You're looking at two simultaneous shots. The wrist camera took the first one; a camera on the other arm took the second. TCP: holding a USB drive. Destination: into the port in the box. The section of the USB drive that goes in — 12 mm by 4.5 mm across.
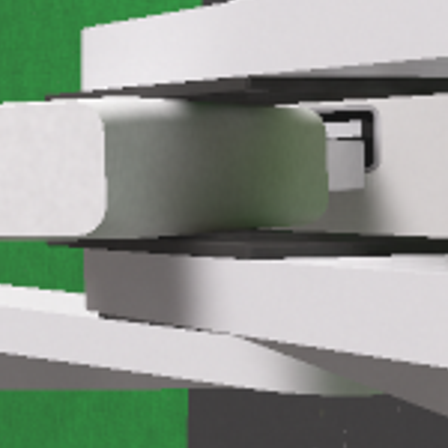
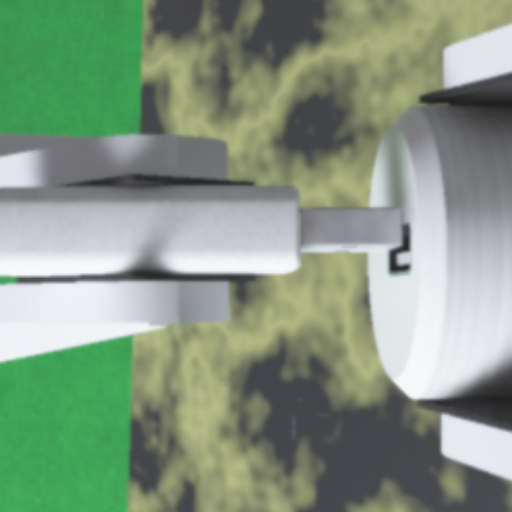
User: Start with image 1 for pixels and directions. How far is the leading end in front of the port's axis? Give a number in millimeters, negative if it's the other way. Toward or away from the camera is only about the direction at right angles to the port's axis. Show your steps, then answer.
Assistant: Image 1: leading end at (298, 167), port at (304, 139)
Image 2: leading end at (392, 230), port at (399, 250)
Let g be the gap along the axis, d the offset away from image 1's camera, and s the offset downward in image 1
s ≈ 2.5 mm
In image 1 it looks 0.5 mm out along the axis: 0.35 g + 0.94 d - 0.02 s = 0.5
In image 2 it looks 0.8 mm out along the axis: 0.98 g - 0.21 d = 0.8
Solving: g = 0.9 mm, d = 0.3 mm
Final answer: -0.3
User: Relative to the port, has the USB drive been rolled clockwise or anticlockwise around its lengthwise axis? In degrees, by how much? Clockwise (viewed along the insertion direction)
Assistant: 1° anticlockwise
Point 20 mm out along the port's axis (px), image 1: (216, 138)
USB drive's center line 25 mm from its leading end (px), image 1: (183, 168)
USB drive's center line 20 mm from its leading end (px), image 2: (227, 231)
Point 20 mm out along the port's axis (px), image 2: (234, 251)
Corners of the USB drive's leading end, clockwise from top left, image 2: (382, 216), (402, 206), (403, 245), (383, 251)
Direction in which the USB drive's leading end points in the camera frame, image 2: [1.00, -0.01, 0.03]
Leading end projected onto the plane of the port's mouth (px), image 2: (399, 230)
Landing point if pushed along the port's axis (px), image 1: (302, 167)
